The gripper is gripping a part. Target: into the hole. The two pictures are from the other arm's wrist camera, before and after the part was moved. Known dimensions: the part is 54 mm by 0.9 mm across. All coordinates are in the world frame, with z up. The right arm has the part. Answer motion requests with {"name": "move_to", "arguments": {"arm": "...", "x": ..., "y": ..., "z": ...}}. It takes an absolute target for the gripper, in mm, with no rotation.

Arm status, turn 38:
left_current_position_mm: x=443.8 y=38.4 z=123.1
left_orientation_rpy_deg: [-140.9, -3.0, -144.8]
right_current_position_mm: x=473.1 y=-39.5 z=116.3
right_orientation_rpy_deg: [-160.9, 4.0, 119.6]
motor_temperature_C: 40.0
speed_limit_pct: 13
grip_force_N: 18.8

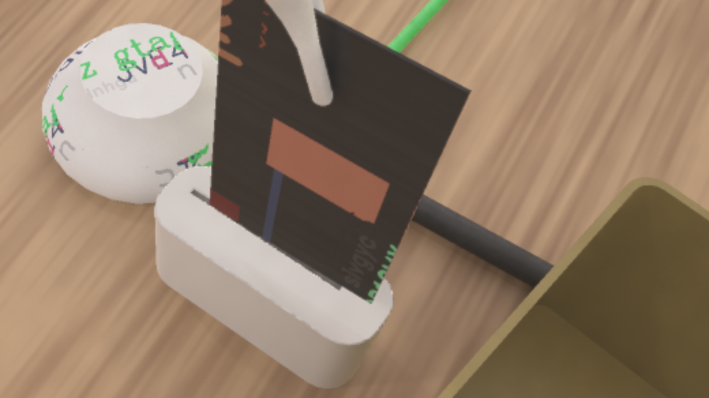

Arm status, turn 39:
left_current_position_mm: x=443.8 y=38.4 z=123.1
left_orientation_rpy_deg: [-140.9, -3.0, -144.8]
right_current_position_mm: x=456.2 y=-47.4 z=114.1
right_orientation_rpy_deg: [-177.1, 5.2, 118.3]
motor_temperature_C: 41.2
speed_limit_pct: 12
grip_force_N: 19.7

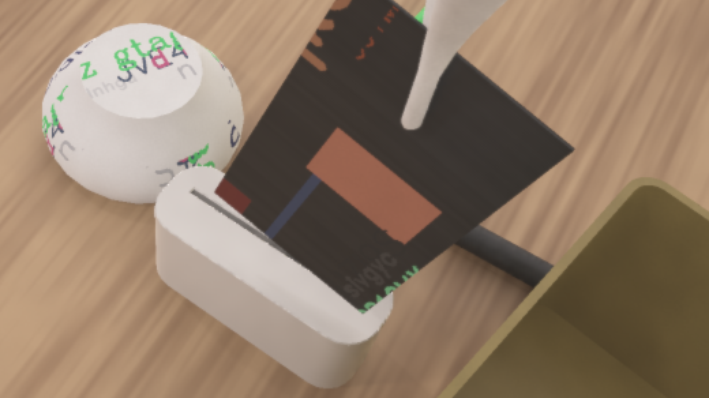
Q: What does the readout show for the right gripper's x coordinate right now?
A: 456.2
